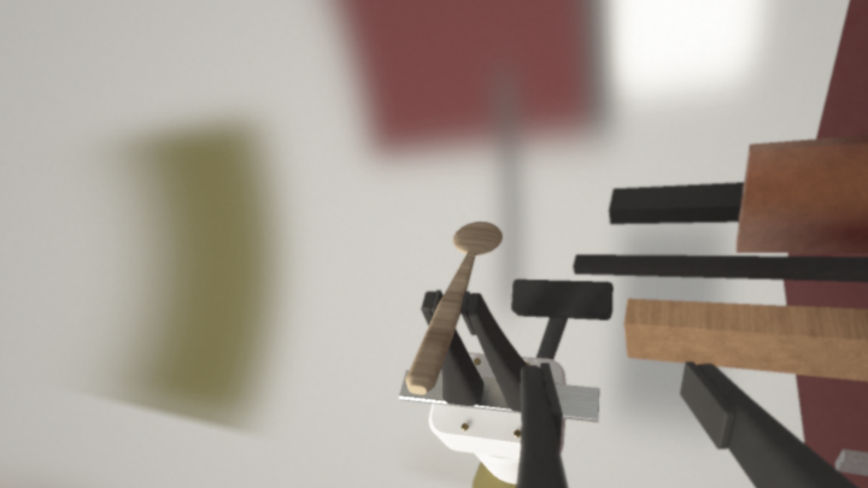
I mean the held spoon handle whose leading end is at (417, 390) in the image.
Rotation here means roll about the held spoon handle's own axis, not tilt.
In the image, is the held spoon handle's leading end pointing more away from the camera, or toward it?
toward
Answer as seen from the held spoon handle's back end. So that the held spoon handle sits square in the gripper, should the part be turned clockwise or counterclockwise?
clockwise
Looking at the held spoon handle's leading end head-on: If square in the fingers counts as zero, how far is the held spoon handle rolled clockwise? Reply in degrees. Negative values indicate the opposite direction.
7.3
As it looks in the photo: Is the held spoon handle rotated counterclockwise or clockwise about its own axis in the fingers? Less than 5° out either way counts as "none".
clockwise
